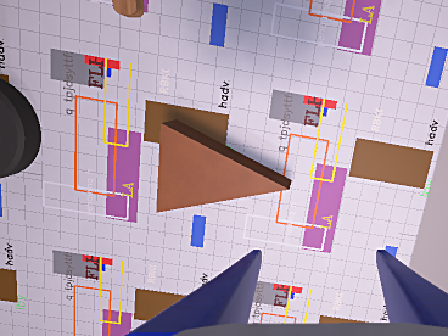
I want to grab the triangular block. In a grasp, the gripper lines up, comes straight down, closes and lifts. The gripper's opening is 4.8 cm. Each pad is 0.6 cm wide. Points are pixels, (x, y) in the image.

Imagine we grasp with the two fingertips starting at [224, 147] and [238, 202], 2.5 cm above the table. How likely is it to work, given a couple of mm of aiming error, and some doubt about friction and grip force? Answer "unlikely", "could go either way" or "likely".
could go either way
